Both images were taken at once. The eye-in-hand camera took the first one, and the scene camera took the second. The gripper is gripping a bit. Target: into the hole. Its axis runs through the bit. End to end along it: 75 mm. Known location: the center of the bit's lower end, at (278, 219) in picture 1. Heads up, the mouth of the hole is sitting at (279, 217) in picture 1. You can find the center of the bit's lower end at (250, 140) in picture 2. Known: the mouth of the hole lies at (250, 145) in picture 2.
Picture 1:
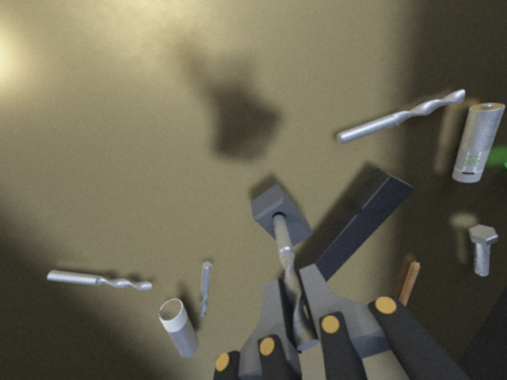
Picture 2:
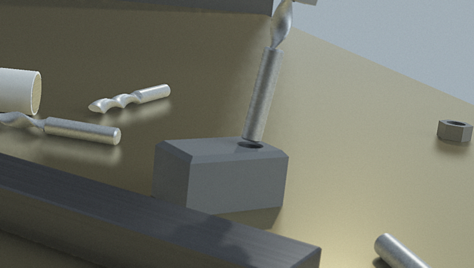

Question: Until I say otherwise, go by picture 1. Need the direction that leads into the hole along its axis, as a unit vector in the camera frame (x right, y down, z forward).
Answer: [-0.10, -0.50, 0.86]
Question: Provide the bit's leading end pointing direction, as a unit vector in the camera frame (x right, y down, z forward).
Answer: [0.00, -0.37, 0.93]
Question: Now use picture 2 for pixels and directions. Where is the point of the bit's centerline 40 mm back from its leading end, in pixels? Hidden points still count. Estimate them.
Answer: (279, 30)
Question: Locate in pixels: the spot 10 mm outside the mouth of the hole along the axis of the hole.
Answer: (253, 117)
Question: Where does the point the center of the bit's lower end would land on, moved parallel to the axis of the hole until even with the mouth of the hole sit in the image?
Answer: (249, 144)
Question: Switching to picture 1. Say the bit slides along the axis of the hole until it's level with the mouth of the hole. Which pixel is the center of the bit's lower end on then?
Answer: (278, 217)
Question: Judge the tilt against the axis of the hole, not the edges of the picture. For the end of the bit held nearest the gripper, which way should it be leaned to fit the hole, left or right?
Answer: right
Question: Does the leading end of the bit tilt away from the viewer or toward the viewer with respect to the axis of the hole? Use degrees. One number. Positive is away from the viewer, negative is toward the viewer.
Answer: 9.3
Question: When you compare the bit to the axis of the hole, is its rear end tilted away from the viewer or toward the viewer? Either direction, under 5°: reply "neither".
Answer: Toward
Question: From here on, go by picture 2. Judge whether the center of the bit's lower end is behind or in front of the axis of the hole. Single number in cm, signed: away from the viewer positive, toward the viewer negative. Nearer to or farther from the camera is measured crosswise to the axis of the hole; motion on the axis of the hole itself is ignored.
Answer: 0.06
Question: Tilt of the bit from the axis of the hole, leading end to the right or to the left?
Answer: Left
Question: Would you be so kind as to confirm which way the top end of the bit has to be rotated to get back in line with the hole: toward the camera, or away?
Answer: Toward
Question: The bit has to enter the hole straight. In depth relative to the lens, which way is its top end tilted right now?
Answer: Away from the lens
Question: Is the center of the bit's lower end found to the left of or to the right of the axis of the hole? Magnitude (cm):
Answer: Left, 0.02 cm
